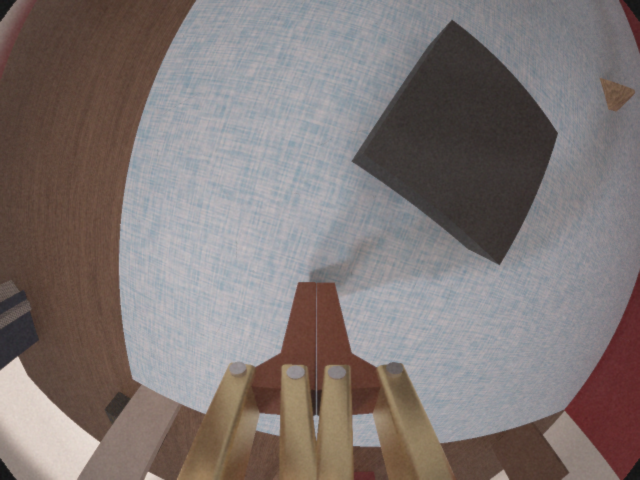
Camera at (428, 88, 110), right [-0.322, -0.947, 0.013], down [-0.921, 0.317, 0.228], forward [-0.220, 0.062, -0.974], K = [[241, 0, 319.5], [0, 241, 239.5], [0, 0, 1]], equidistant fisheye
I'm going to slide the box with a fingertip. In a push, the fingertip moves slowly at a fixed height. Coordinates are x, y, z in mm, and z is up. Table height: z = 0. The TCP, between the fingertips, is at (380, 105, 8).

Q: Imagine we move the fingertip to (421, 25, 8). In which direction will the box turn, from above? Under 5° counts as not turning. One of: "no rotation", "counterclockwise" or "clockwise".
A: no rotation
